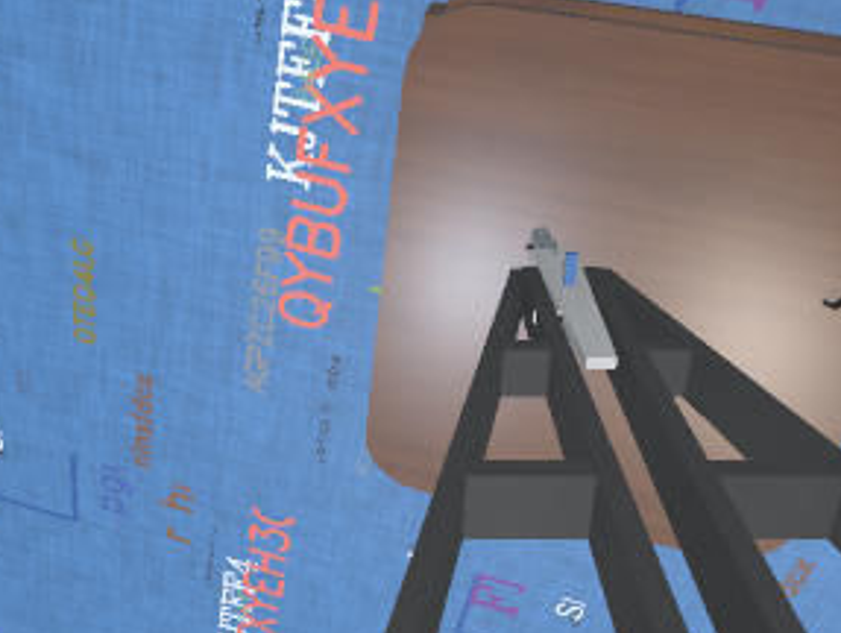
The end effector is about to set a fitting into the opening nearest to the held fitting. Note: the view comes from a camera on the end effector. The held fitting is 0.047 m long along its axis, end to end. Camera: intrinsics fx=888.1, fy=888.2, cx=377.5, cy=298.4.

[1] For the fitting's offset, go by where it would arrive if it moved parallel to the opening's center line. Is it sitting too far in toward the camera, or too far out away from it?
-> Too far in toward the camera

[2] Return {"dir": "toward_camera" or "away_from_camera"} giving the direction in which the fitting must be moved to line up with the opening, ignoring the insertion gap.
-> {"dir": "away_from_camera"}

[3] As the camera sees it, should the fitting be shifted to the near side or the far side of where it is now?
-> the far side

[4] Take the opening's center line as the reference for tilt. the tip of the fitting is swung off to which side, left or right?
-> left

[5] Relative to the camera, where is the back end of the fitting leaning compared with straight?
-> Toward the camera

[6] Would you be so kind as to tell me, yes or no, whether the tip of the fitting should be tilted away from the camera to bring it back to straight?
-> No

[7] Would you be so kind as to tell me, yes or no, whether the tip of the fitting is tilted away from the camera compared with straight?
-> Yes
